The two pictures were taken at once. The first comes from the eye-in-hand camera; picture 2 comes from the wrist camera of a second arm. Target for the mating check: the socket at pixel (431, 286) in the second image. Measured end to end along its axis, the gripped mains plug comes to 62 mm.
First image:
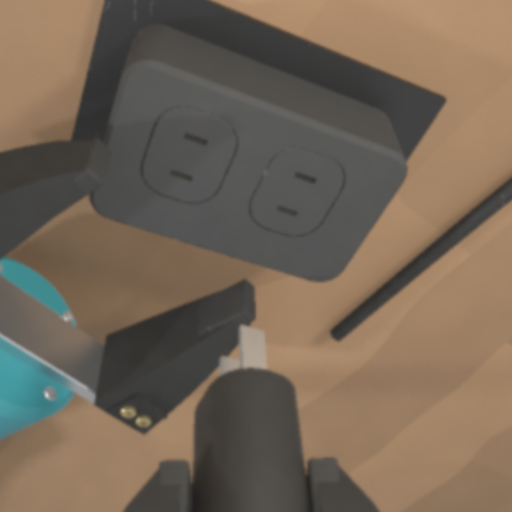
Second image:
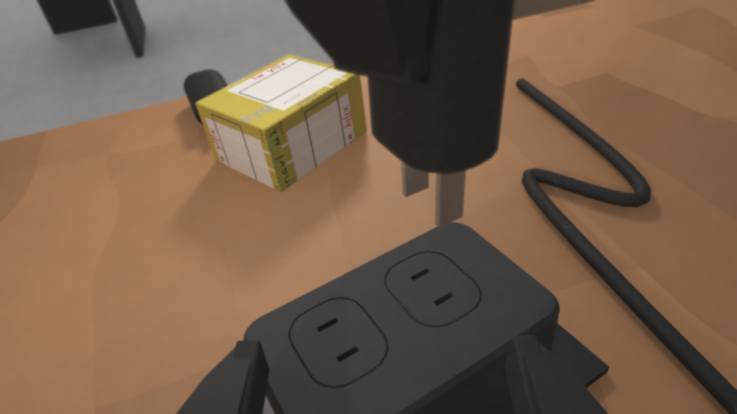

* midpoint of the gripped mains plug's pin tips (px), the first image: (241, 344)
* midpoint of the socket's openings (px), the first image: (296, 194)
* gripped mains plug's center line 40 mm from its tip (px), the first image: (247, 487)
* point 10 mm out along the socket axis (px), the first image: (298, 213)
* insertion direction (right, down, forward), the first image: [0.00, -0.68, 0.73]
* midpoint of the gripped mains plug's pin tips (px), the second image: (431, 206)
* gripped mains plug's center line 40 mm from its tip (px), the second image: (434, 29)
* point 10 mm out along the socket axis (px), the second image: (430, 264)
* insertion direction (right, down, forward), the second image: [0.11, 0.77, 0.63]
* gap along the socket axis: 5.0 cm
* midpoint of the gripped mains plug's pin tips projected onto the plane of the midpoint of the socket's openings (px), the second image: (436, 341)
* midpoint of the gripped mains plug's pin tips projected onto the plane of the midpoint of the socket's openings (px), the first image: (239, 227)
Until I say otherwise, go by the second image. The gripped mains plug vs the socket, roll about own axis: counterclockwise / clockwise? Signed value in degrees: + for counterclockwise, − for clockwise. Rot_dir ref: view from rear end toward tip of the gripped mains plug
-1
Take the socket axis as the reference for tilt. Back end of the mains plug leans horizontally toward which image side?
Right
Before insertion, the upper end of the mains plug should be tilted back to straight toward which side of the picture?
Left
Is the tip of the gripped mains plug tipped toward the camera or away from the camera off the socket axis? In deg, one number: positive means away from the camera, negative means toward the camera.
0
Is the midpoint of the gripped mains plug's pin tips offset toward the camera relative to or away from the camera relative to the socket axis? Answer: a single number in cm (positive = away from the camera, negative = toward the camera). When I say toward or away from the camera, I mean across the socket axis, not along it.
-2.1
